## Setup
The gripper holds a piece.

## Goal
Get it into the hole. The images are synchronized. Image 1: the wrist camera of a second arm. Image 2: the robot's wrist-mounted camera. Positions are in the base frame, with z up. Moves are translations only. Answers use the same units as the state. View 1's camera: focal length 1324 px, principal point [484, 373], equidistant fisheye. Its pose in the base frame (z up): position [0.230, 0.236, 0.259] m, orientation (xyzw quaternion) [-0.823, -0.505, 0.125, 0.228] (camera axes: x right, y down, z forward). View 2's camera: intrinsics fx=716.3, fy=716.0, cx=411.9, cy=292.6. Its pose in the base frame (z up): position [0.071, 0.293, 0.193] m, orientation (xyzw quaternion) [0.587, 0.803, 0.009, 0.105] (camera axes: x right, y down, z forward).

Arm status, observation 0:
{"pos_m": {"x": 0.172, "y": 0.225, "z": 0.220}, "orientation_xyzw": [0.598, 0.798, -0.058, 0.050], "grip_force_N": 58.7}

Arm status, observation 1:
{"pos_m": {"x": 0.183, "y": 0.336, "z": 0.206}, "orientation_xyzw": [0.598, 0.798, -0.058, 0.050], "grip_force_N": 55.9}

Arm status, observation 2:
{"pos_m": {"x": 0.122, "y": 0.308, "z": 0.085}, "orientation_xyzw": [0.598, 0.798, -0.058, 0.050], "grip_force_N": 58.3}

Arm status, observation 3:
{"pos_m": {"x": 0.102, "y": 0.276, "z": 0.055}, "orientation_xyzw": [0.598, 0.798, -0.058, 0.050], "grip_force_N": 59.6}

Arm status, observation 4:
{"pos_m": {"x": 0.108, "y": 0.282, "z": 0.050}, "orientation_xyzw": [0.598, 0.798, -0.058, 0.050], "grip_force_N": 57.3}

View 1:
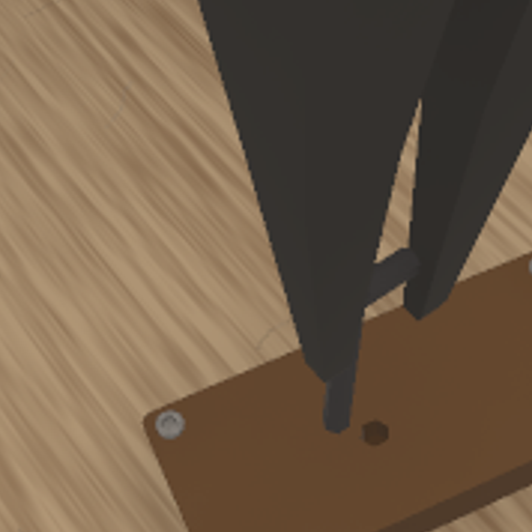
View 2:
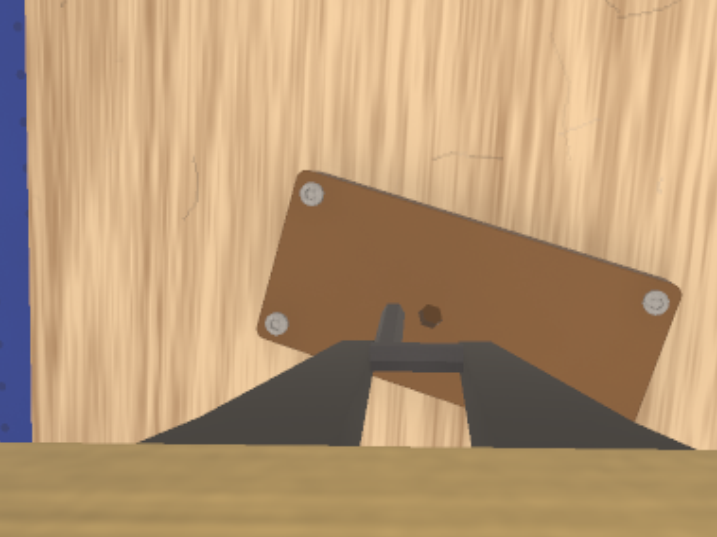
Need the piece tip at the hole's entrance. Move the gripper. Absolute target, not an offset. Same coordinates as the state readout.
{"x": 0.108, "y": 0.290, "z": 0.039}
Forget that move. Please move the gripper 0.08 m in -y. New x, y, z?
{"x": 0.108, "y": 0.202, "z": 0.050}
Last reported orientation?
[0.598, 0.798, -0.058, 0.050]
